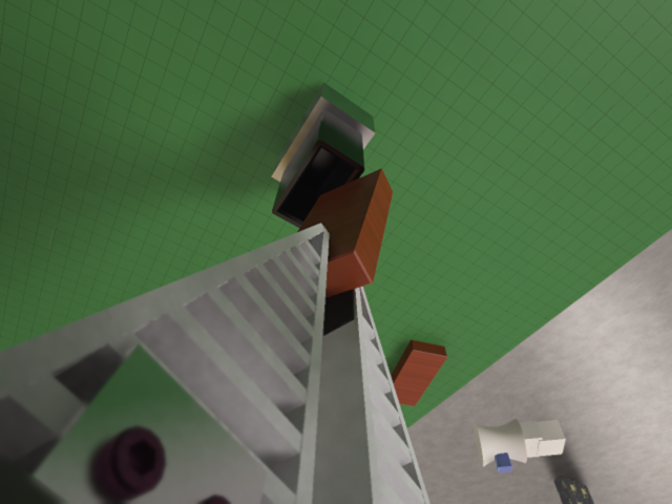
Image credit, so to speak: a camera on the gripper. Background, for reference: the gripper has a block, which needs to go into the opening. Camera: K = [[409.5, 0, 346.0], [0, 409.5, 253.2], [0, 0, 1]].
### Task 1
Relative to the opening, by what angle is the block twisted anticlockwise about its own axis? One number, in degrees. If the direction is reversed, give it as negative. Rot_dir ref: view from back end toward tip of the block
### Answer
-28
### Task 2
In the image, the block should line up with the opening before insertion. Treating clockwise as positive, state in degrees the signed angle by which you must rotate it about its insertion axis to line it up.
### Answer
-28°
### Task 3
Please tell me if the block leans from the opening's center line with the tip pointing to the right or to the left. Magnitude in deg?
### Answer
right, 10°
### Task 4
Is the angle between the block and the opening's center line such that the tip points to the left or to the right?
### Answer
right
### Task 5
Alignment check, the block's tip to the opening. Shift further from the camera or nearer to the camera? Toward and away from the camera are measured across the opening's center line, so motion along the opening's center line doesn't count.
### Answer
further
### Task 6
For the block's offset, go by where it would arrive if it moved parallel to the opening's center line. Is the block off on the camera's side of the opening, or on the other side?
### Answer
the camera's side
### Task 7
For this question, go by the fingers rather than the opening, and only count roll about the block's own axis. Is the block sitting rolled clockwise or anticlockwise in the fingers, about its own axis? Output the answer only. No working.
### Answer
clockwise
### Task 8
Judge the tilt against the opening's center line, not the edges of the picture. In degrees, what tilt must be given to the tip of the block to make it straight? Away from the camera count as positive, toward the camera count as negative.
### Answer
-7°
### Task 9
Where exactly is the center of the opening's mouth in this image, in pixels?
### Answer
(316, 191)
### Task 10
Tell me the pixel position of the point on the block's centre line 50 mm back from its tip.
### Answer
(332, 248)
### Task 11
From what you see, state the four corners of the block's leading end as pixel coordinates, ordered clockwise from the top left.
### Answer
(322, 195), (381, 169), (391, 190), (333, 215)
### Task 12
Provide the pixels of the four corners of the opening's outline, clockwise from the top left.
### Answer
(321, 149), (355, 170), (312, 228), (280, 210)
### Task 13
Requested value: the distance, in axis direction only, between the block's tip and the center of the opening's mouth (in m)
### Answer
0.003 m
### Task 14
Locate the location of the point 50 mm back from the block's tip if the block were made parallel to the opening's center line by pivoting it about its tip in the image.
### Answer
(357, 265)
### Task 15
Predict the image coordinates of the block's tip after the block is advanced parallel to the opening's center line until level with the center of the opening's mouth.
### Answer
(356, 190)
